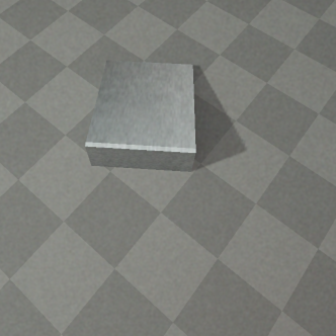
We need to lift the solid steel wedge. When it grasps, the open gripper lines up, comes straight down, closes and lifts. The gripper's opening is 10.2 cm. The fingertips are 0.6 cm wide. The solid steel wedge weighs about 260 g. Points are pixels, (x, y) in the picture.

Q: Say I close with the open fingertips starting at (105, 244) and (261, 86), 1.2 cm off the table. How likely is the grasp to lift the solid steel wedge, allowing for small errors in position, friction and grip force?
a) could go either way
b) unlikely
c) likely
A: b
